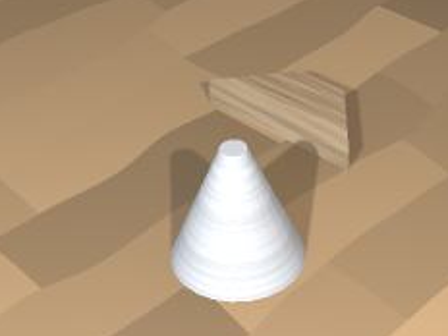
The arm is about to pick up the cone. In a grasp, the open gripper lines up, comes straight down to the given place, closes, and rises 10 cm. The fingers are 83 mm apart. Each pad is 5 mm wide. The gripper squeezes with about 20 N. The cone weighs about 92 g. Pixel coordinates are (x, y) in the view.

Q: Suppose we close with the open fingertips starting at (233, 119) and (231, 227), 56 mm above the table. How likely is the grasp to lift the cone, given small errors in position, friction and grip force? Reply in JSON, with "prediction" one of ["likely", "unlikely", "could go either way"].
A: {"prediction": "likely"}
